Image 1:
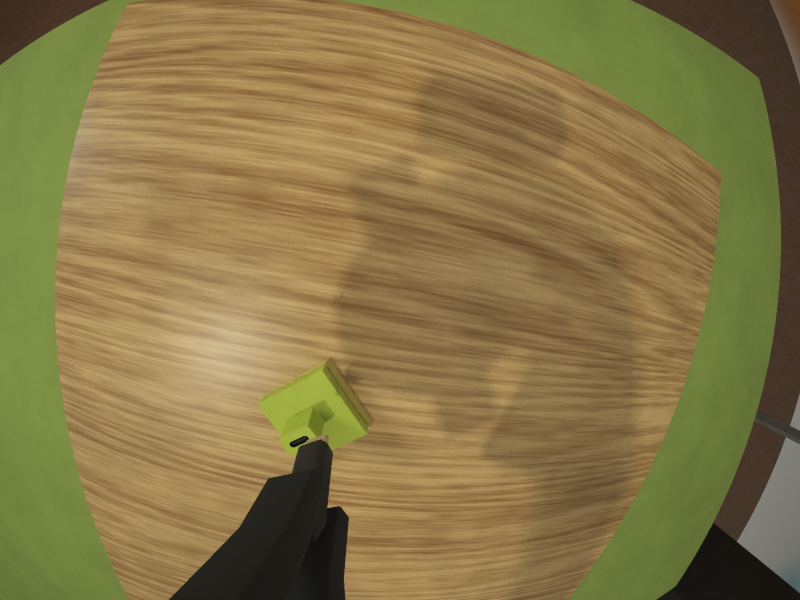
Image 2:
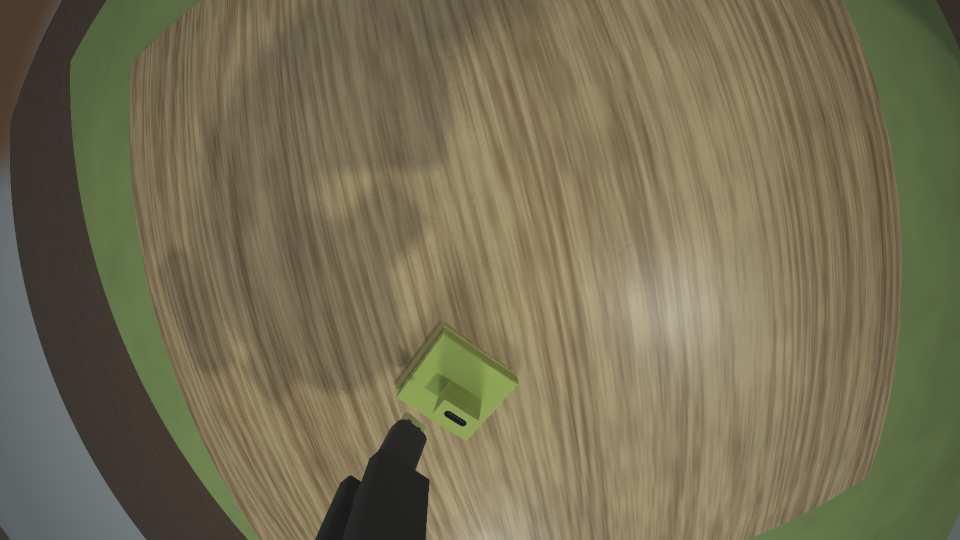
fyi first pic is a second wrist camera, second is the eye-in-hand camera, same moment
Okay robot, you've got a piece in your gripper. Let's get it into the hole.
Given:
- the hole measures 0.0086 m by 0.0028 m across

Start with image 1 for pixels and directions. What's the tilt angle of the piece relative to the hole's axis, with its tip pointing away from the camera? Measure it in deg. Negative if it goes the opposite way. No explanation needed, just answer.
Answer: 1

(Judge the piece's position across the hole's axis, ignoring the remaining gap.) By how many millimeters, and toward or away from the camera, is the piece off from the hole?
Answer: 11 mm toward the camera.

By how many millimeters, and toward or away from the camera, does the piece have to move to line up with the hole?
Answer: 11 mm away from the camera.

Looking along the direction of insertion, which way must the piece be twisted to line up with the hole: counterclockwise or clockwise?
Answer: counterclockwise

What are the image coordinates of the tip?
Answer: [317, 439]

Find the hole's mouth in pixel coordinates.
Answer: [299, 441]

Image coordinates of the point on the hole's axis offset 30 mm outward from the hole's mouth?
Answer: [283, 495]

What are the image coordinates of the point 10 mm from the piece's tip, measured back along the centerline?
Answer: [314, 457]

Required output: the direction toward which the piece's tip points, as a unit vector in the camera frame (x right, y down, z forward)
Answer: [-0.10, -0.19, 0.98]

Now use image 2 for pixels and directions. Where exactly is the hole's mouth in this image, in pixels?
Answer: [455, 418]

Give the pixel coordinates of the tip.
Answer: [414, 421]

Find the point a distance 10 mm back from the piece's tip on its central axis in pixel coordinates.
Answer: [406, 439]

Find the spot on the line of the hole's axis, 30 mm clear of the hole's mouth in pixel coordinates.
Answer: [440, 478]

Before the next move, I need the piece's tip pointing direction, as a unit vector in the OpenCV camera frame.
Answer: [0.09, -0.18, 0.98]

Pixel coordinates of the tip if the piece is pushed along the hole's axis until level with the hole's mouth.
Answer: [421, 404]

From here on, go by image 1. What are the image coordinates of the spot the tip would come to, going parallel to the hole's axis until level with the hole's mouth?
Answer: [321, 424]
